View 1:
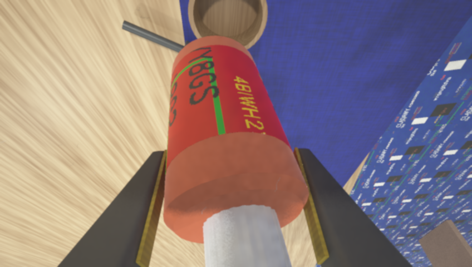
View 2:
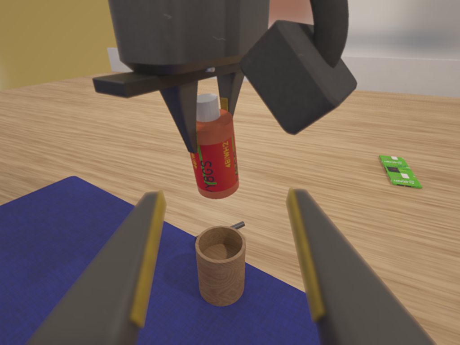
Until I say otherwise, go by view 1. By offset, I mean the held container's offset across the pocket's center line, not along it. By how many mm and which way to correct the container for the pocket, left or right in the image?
5.2 mm right
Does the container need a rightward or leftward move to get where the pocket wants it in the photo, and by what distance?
Rightward, 5.2 mm
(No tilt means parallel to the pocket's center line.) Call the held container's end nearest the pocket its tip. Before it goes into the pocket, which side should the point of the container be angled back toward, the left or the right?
It should be angled back toward the right.
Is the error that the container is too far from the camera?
Yes
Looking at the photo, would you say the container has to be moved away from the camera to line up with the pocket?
No
